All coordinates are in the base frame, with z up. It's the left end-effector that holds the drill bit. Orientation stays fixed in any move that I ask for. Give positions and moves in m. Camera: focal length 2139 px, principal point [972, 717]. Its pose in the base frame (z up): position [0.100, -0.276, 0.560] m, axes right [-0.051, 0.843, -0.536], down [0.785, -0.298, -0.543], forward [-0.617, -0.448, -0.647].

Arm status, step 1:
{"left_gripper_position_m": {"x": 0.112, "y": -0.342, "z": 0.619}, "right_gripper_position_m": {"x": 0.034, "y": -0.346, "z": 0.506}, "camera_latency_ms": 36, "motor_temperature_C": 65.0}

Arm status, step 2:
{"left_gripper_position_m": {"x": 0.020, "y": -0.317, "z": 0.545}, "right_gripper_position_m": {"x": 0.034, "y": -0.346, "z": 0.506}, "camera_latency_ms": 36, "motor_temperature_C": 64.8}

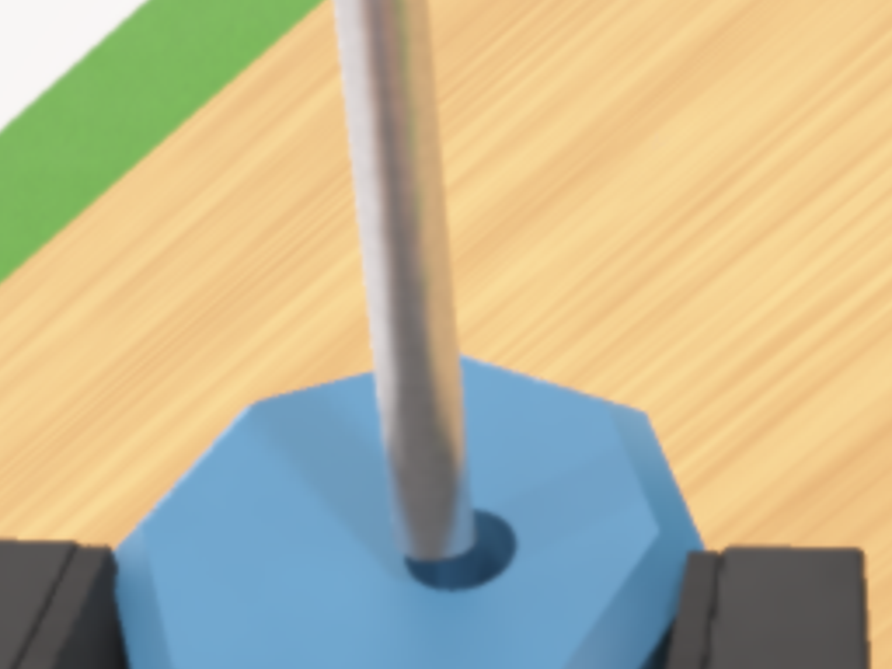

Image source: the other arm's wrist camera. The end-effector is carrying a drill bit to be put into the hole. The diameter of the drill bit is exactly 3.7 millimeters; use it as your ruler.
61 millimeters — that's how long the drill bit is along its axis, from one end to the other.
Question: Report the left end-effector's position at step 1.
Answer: {"x": 0.112, "y": -0.342, "z": 0.619}
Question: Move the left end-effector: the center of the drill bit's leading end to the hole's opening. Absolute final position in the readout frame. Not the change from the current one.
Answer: {"x": 0.019, "y": -0.317, "z": 0.544}
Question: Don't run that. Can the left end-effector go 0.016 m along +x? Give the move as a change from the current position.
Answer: {"x": 0.016, "y": 0.000, "z": 0.000}
